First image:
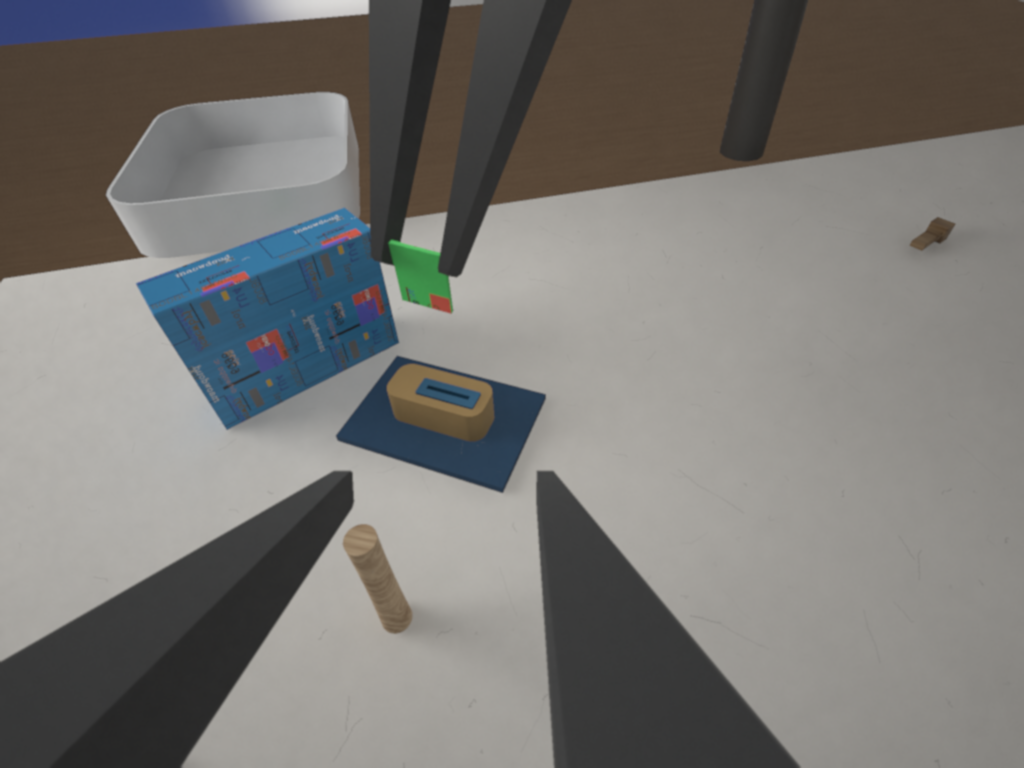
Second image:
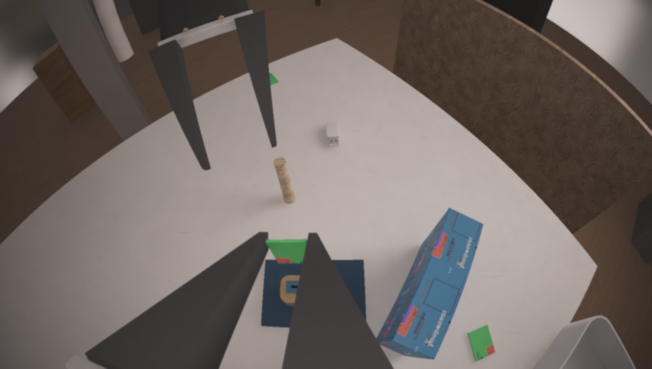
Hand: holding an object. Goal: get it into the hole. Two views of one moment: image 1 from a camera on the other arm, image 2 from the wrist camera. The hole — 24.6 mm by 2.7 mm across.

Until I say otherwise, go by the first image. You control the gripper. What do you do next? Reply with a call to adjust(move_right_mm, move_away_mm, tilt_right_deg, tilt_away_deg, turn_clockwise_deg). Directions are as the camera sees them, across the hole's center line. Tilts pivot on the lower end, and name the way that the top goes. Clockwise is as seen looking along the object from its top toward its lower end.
adjust(2.5, 4.4, 0, 7, 0)
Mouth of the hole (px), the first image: x=447, y=392
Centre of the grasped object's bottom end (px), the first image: x=427, y=305
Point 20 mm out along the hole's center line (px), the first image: x=443, y=365
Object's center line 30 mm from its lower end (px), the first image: x=417, y=252
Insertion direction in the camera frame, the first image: [0.02, 0.70, 0.71]
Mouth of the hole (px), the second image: x=304, y=287
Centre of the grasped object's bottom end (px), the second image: x=295, y=261
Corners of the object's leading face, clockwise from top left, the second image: x=278, y=260, x=313, y=260, x=313, y=263, x=278, y=263
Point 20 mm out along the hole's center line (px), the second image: x=302, y=282
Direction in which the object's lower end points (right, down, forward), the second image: [0.09, 0.62, 0.78]
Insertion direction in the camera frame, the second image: [0.03, 0.54, 0.84]
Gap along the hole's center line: 61.6 mm
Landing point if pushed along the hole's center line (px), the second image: x=304, y=281
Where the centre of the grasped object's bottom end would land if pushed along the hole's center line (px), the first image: x=444, y=399
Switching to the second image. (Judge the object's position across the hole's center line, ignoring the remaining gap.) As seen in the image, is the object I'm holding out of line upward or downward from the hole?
upward
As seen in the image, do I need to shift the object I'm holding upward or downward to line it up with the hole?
downward
